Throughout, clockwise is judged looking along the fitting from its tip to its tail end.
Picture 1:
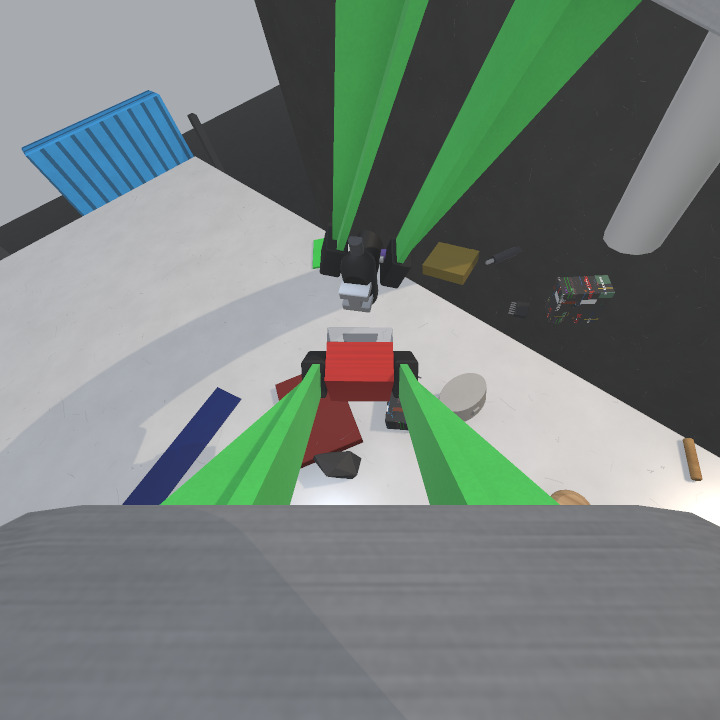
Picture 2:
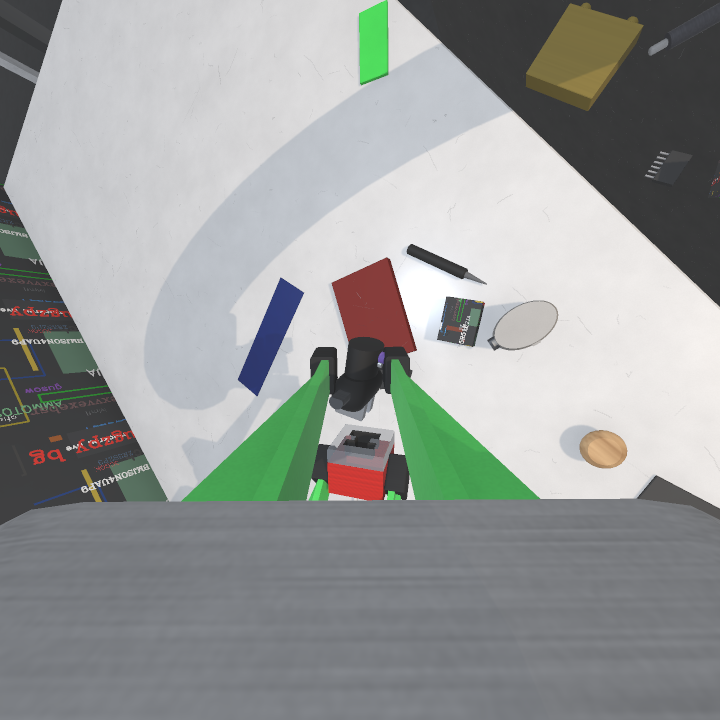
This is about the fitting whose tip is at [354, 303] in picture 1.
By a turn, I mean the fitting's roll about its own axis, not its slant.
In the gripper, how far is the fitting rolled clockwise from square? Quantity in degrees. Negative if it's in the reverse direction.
-23
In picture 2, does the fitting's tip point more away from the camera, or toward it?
Away
